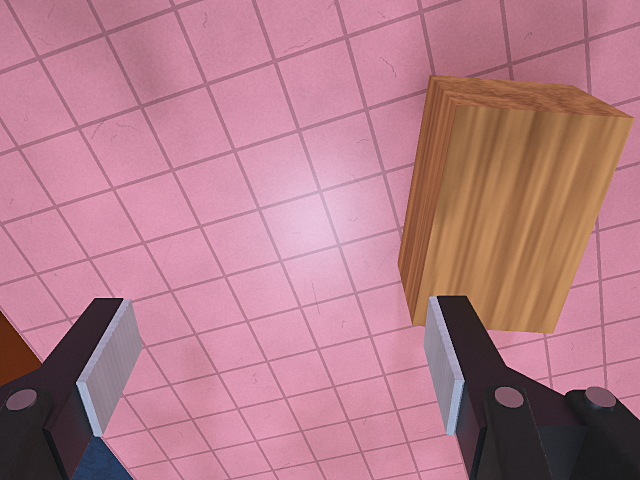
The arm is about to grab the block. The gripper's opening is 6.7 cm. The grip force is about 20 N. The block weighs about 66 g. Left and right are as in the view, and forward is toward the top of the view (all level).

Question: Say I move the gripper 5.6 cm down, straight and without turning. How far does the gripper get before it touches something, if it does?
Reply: About 3.1 cm

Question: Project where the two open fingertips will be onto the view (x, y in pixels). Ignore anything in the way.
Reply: (191, 215) and (395, 213)

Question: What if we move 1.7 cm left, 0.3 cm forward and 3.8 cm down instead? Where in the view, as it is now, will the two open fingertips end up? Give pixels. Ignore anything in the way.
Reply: (119, 233) and (345, 232)

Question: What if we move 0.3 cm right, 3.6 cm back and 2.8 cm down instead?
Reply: (194, 356) and (406, 354)
